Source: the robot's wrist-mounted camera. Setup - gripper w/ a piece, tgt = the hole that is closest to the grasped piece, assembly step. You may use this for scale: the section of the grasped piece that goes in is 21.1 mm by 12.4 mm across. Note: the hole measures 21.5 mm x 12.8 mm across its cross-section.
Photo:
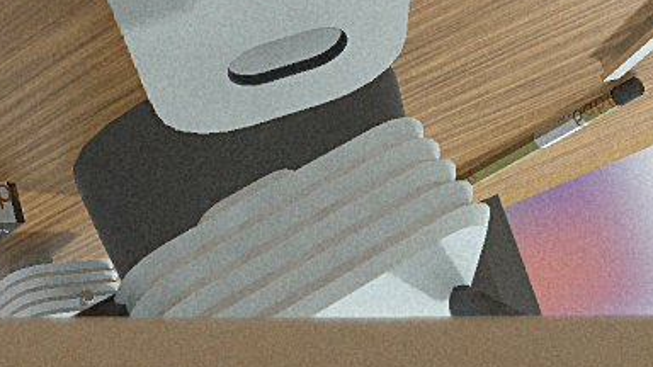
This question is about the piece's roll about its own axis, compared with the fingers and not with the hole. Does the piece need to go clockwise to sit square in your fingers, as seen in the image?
Yes
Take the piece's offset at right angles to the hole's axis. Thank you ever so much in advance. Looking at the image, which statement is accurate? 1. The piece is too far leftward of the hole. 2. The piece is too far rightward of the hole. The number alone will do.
1
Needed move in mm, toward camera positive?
3.7 mm
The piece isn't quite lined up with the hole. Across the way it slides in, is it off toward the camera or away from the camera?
away
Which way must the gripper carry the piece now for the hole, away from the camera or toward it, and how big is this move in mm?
Toward the camera, 3.7 mm.
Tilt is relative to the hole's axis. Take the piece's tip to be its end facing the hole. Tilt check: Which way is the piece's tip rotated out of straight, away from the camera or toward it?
The tip is rotated 5° away from the camera.
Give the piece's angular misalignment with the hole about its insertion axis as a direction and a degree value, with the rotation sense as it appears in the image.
clockwise 3 deg
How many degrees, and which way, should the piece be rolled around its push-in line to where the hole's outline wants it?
3° counterclockwise.
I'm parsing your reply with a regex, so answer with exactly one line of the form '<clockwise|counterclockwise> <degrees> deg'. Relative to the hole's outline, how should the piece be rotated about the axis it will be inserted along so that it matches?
counterclockwise 3 deg
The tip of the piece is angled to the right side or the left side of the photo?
It is angled to the left side.
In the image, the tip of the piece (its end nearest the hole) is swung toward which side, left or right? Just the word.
left
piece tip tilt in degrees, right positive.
-15
